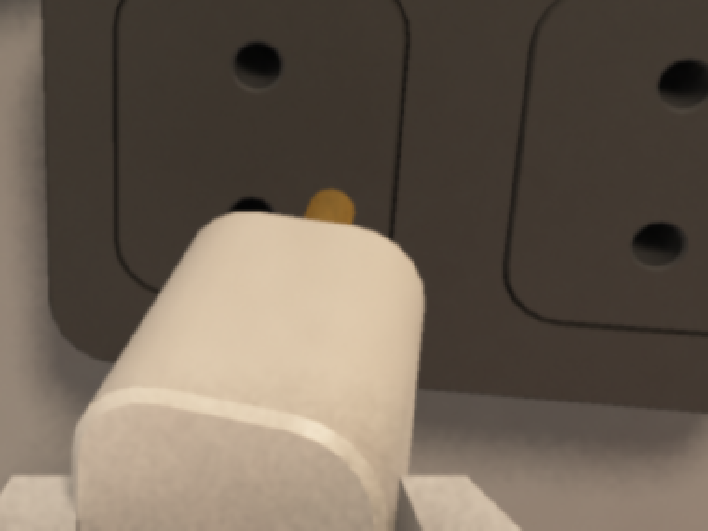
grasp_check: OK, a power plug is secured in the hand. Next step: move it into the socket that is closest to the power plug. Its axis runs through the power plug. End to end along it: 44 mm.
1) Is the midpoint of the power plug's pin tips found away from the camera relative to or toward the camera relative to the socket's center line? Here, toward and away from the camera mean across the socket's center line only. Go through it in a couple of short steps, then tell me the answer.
Tip at (327, 294), socket at (254, 145)
Gap along the axis ≈ 19.0 mm
Pushed straight in, it lands at (323, 213)
Its miss has a component of 66.0 px away from the camera
Scale that way ≈ 7.95 px/mm
Offset = 66.0 / 7.95 = 8.3 mm
Answer: Away
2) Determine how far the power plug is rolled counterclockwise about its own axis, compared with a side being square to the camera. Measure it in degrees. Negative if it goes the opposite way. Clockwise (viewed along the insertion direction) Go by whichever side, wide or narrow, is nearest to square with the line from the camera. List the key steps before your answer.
Across its tip, its midline runs from (306, 291) to (347, 297)
Square to the camera, that would run from (307, 287) to (347, 302)
So it's rolled about 13° counterclockwise
Answer: 13
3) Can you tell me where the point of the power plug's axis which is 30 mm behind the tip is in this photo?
(263, 480)
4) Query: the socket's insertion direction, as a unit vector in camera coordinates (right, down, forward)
[0.15, -0.31, 0.94]
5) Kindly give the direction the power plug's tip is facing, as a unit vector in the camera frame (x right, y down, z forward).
[0.32, -0.30, 0.90]
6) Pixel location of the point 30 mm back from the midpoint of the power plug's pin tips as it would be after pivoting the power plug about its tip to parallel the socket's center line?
(336, 492)
